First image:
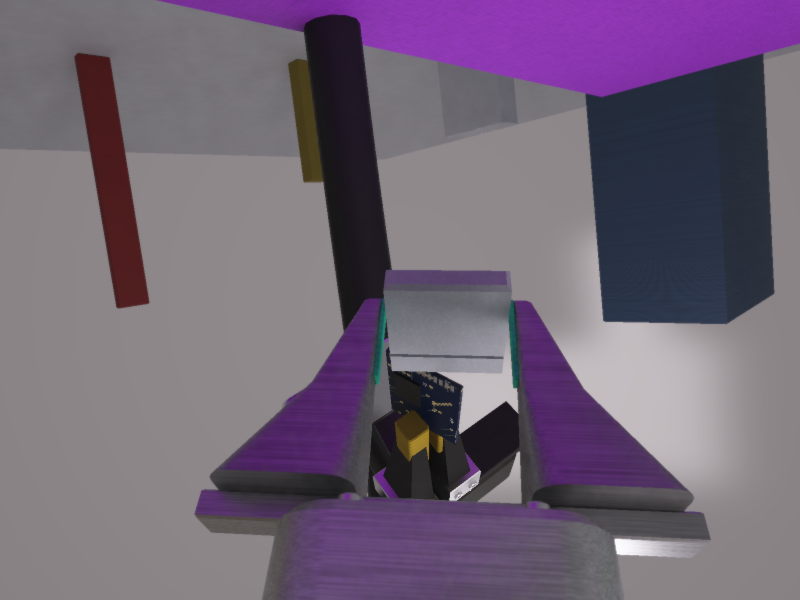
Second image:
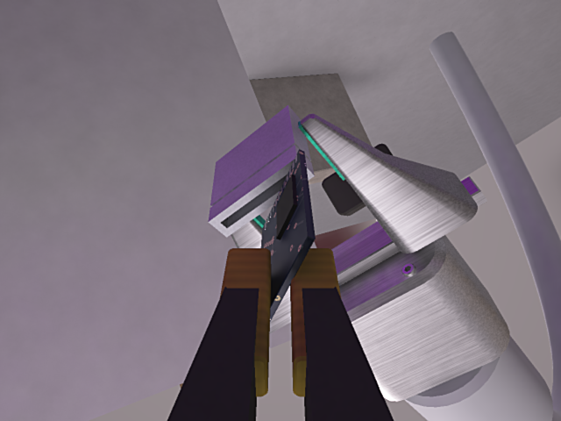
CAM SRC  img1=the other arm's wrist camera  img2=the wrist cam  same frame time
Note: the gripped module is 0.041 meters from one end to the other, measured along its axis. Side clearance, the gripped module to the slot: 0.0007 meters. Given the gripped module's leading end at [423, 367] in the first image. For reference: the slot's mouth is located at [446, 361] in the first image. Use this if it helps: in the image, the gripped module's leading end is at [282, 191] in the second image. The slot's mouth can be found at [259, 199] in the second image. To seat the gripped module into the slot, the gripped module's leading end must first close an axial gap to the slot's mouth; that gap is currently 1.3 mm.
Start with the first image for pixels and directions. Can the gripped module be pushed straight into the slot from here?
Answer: No. Swing the gripped module's tail end 7° nearer to the camera, pivoting on its tip. Roll it 28° clockwise, as seen from its tail end. Move the gripped module 7 mm to the right and 1 mm further from the camera. Then slide it straight in.
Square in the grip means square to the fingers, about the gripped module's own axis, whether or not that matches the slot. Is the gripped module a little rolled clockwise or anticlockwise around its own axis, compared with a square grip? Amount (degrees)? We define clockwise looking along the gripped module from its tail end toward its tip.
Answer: Clockwise, 22°
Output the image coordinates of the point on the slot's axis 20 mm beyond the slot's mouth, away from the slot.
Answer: [446, 399]
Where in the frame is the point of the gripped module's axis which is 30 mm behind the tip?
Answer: [423, 411]
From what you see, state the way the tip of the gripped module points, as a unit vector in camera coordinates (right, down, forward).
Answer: [-0.04, -0.60, -0.80]
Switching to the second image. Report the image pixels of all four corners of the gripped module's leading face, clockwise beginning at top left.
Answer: [299, 148], [304, 151], [267, 230], [262, 228]
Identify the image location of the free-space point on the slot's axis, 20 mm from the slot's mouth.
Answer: [261, 246]
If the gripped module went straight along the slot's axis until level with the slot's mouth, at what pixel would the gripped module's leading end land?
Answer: [282, 189]
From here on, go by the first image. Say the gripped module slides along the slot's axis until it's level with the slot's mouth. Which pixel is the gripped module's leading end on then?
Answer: [423, 364]
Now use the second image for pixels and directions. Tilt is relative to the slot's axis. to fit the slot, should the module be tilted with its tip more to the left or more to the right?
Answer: left
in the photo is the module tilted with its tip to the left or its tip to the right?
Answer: right
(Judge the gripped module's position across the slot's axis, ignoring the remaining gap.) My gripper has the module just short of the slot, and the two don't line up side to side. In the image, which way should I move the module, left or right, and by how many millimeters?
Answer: Left, 6 mm
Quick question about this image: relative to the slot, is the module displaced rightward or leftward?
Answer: It's displaced rightward.
